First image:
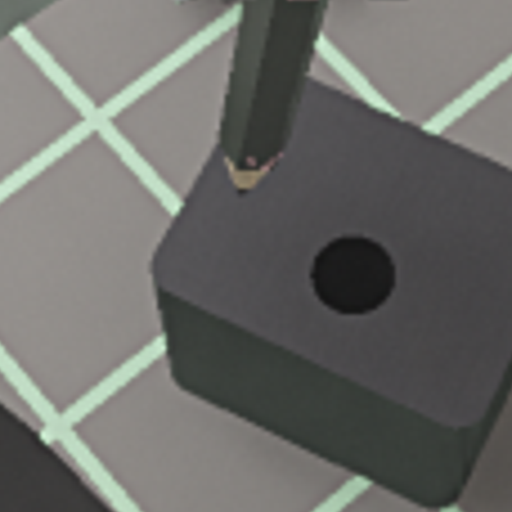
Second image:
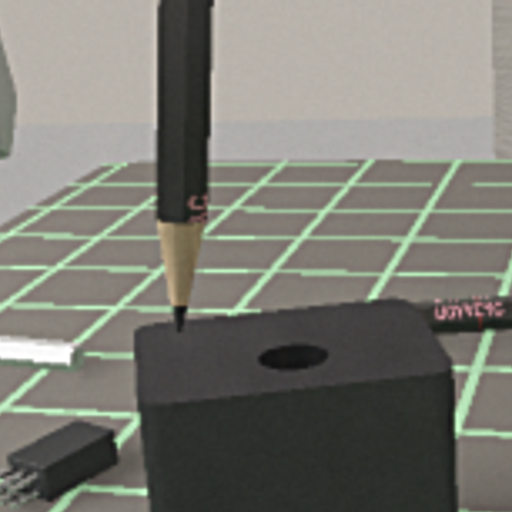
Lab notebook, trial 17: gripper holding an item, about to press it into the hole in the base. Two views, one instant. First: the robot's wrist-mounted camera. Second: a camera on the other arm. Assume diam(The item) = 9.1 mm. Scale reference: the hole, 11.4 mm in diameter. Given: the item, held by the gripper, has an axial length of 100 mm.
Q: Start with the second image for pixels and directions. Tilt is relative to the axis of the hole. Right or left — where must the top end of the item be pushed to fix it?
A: It must be pushed to the left.
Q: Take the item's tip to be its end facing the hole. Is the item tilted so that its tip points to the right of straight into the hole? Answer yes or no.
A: no
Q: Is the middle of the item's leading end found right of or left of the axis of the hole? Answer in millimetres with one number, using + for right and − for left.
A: -17.9
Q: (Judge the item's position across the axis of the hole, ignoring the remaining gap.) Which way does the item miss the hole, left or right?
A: left
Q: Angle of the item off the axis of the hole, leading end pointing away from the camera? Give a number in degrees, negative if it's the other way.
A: -0.9
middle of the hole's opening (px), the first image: (353, 275)
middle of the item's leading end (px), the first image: (241, 192)
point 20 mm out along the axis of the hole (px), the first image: (357, 220)
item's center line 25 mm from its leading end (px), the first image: (257, 122)
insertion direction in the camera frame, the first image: [0.00, 0.38, 0.93]
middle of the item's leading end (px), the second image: (179, 331)
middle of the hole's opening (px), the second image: (293, 357)
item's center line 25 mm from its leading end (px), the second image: (182, 178)
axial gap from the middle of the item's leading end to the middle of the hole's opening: 5.8 mm
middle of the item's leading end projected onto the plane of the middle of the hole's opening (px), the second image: (182, 364)
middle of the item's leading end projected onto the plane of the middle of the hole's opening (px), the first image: (242, 208)
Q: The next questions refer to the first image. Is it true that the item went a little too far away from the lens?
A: Yes
